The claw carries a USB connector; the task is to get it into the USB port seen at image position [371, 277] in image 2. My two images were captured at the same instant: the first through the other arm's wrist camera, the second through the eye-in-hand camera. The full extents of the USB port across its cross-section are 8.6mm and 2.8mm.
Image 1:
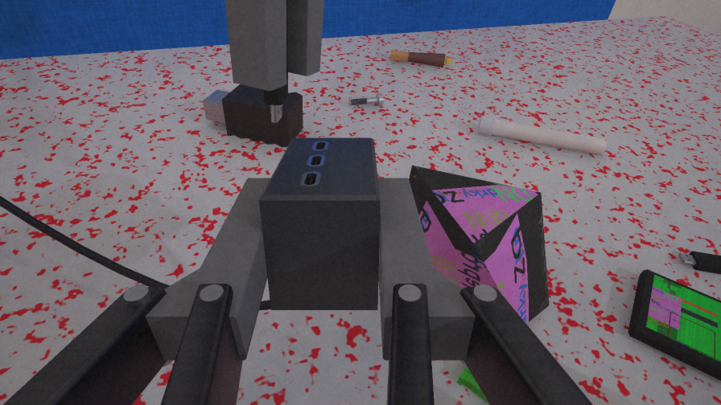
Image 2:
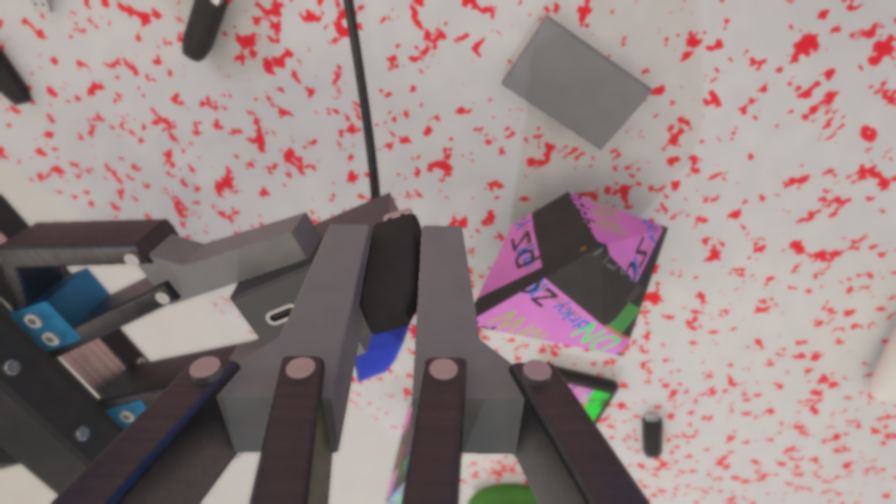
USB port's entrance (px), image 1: (320, 145)
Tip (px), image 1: (276, 119)
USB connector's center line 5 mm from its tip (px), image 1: (276, 105)
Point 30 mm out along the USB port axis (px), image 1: (316, 49)
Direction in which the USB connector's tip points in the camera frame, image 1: [-0.08, 0.87, 0.49]
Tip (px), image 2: (398, 214)
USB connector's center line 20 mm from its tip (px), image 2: (394, 254)
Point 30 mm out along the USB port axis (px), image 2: (366, 337)
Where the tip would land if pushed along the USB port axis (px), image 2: (398, 207)
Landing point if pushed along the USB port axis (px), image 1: (277, 132)
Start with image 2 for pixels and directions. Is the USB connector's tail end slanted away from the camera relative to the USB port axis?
Yes
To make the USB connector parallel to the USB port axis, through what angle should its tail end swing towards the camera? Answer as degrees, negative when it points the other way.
6.3
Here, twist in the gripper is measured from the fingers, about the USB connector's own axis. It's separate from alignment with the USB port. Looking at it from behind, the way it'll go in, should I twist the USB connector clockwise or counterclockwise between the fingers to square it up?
clockwise
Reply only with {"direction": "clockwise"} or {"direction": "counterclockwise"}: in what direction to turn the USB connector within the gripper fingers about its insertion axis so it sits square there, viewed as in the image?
{"direction": "clockwise"}
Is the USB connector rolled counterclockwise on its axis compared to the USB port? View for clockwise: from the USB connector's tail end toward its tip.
No
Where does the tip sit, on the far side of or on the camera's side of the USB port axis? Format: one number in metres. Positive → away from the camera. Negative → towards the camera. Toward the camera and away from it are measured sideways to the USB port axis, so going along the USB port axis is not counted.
-0.0230
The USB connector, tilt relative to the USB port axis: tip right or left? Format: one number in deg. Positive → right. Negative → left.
2.3
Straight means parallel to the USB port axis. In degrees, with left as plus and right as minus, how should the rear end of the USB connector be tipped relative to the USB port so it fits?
-2.3°
